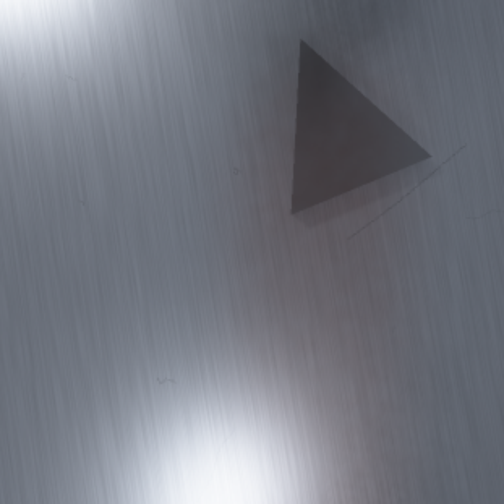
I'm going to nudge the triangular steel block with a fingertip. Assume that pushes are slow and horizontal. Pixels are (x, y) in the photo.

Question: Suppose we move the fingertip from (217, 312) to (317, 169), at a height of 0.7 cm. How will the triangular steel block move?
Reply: It slides along with almost no turn.
